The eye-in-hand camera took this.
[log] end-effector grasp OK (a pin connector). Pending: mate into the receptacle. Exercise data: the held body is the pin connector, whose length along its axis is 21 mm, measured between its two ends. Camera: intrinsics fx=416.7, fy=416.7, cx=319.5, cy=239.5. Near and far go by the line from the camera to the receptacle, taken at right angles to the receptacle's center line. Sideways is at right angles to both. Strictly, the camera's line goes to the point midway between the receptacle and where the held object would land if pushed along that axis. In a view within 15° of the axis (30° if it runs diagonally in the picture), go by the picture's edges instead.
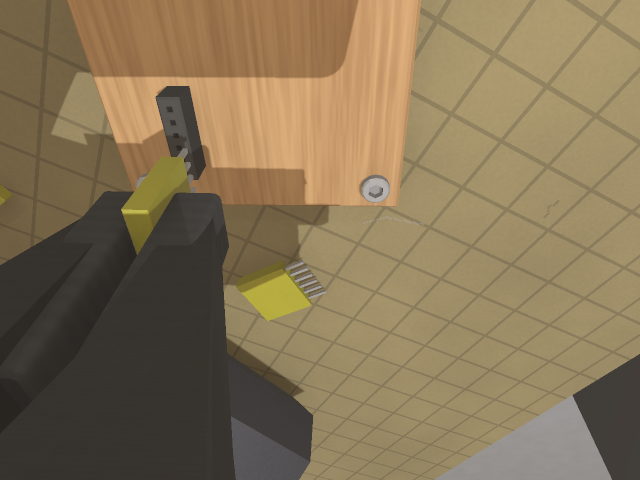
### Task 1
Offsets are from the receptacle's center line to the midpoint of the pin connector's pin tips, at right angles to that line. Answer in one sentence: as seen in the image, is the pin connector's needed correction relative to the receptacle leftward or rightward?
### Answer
Its needed correction is leftward.
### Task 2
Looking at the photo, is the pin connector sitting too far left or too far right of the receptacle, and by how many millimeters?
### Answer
Too far right, 6 mm
